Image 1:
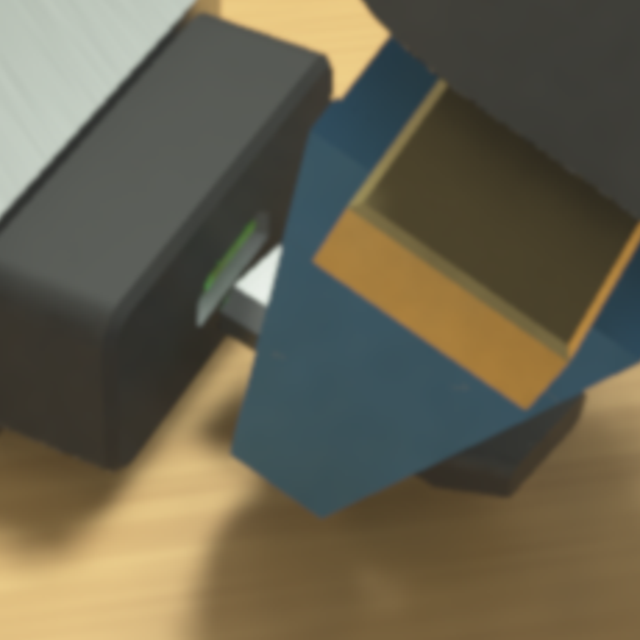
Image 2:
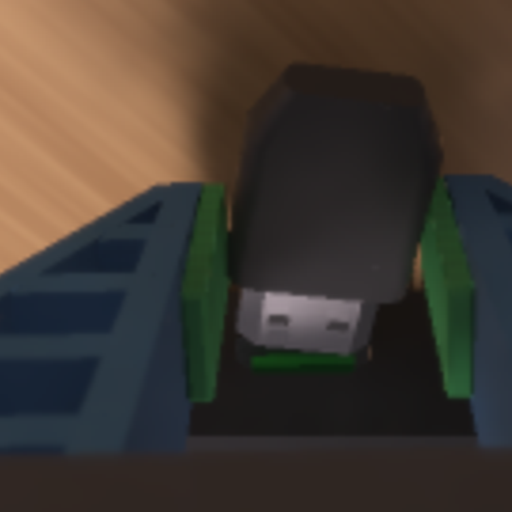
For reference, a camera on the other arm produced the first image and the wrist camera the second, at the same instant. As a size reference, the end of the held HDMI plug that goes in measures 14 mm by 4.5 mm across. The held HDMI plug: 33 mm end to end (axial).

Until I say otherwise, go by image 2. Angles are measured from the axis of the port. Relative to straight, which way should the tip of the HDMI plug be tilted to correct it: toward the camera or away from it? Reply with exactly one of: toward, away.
away

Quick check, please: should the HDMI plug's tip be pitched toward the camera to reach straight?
No

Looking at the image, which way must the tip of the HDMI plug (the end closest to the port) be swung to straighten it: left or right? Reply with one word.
right

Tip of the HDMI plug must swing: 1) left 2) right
2
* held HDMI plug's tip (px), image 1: (263, 272)
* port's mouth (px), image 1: (234, 261)
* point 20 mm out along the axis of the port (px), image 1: (422, 333)
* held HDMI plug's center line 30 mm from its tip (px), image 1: (520, 430)
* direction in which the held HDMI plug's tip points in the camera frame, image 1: [-0.79, -0.51, 0.33]
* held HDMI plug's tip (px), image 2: (301, 335)
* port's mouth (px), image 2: (302, 355)
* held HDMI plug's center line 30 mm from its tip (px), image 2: (349, 109)
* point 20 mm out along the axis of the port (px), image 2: (295, 220)
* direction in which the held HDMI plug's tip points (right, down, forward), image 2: [-0.12, 0.81, 0.58]
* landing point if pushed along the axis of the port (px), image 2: (302, 355)
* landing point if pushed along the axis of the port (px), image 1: (234, 261)

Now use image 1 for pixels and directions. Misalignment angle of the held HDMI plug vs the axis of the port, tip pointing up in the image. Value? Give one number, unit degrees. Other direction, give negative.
10
